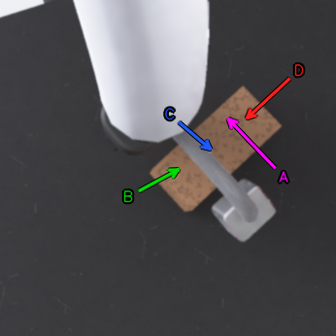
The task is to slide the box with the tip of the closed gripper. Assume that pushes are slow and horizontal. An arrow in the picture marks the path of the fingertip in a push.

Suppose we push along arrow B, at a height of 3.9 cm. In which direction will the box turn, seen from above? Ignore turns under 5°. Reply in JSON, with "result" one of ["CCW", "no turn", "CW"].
{"result": "no turn"}

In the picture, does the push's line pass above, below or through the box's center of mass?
Through it

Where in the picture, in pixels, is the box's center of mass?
[212, 150]

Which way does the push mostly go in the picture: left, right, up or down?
right

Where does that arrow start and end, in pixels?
From [139, 190] to [177, 169]
